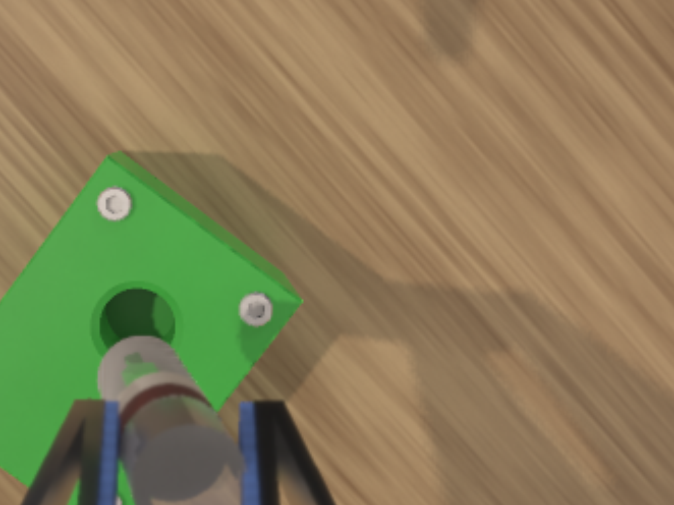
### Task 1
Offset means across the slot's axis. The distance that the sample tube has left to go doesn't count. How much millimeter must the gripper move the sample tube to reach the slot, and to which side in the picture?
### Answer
1.8 mm to the left
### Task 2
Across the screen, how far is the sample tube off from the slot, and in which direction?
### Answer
1.8 mm to the right
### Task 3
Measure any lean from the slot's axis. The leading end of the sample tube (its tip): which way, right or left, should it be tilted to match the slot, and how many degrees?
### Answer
Right, 9°
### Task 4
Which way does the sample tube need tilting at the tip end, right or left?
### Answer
Right
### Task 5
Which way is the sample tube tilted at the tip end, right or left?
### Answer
Left
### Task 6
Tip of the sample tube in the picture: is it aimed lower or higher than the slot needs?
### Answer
higher
